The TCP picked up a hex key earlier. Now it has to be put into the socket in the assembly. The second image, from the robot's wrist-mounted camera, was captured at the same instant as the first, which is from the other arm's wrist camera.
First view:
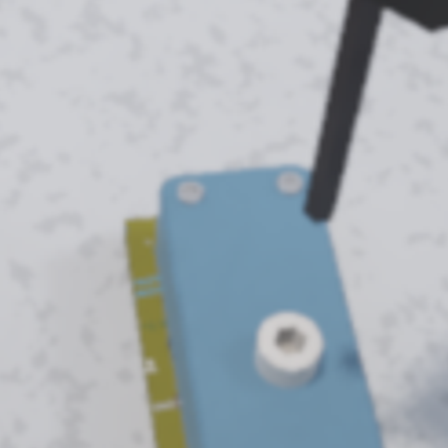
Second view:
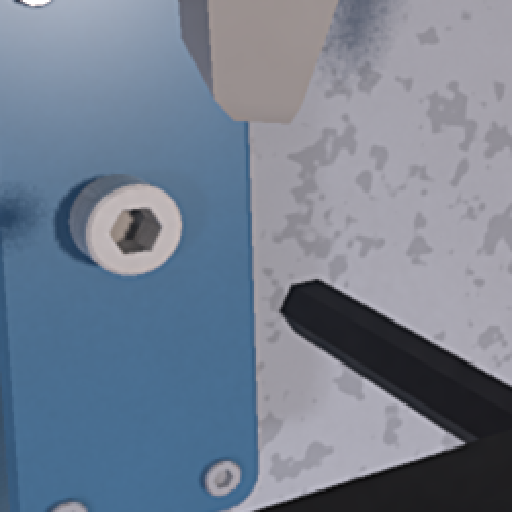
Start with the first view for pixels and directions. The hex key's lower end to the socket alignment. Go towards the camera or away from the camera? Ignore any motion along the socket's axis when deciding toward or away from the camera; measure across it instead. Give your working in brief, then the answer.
The first view: tip at [319, 211], socket at [290, 339]
The second view: tip at [304, 304], socket at [136, 231]
Let g be the gap along the axis, d the offset away from the first view's camera, and s the offset to the right in the first view
s ≈ -0.1 mm
In the first view it looks 18.2 mm out along the axis: 0.5 g + 0.87 d = 18.2
In the second view it looks -2.6 mm across the axis (down is positive): 0.95 d + 0.33 s = -2.6
Solving: g = 41.1 mm, d = -2.7 mm
So: Away
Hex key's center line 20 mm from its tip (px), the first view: [339, 122]
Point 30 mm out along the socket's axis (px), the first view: [313, 239]
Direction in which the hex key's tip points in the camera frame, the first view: [0.00, 0.58, 0.81]
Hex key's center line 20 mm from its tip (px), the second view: [420, 374]
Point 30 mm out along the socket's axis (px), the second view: [241, 300]
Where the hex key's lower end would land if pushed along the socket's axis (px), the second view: [145, 207]
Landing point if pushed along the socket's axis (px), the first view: [286, 354]
